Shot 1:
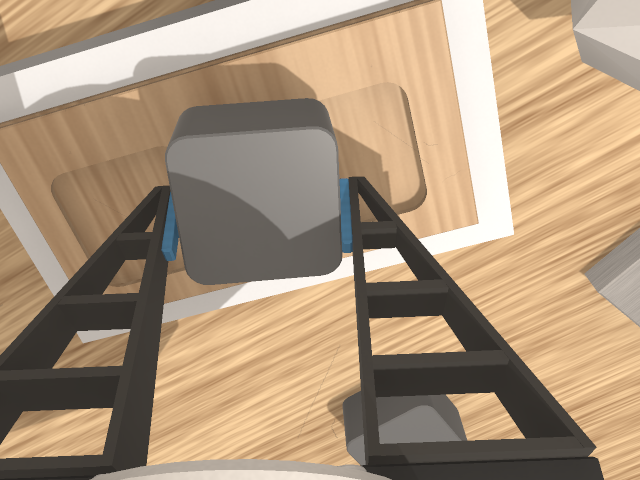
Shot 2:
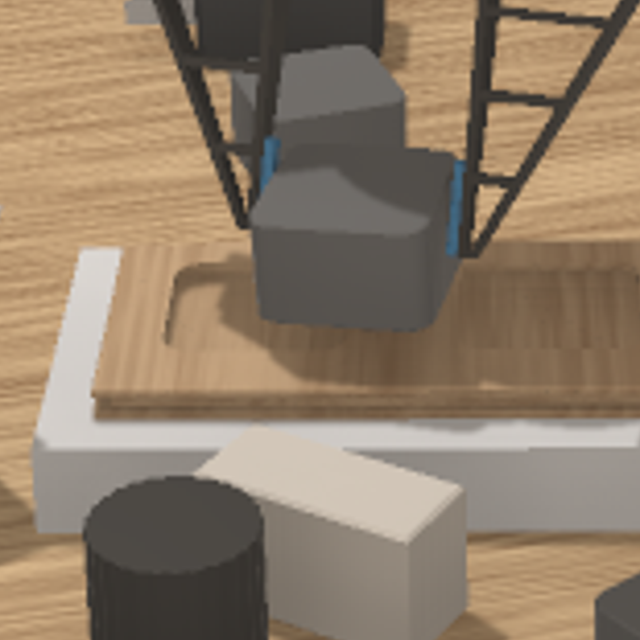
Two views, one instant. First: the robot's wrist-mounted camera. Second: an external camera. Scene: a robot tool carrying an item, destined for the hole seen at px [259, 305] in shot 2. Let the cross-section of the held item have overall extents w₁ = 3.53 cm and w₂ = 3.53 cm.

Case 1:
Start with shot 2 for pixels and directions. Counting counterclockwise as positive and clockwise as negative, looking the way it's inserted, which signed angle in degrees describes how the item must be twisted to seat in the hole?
13°
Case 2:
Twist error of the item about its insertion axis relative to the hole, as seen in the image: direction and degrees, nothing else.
clockwise 13°
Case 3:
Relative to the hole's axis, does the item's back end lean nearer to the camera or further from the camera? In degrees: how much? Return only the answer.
1 degree nearer
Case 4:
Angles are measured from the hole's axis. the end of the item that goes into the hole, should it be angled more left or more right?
left
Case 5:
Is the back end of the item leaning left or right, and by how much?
Left, 3°
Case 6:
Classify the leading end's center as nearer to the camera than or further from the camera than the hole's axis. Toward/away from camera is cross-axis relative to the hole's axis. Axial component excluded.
Nearer
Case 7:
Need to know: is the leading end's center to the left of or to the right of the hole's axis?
Right
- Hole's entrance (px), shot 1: [348, 164]
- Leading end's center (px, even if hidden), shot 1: [259, 173]
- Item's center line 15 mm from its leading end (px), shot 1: [258, 198]
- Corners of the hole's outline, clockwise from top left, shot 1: [258, 117], [403, 76], [430, 206], [300, 240]
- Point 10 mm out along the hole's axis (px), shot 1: [351, 180]
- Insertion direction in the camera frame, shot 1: [-0.04, -0.51, 0.86]
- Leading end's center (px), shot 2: [362, 283]
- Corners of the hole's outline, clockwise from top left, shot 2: [176, 263], [353, 262], [347, 350], [160, 351]
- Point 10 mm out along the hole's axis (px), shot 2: [257, 260]
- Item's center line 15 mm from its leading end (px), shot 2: [357, 215]
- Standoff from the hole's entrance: 8.9 mm
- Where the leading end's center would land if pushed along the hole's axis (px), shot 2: [364, 323]
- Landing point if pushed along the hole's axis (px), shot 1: [260, 158]
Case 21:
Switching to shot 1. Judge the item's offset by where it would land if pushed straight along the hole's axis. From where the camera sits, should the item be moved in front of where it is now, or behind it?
behind
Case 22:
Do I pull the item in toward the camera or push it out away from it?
Push it out away from the camera, 2.5 mm.
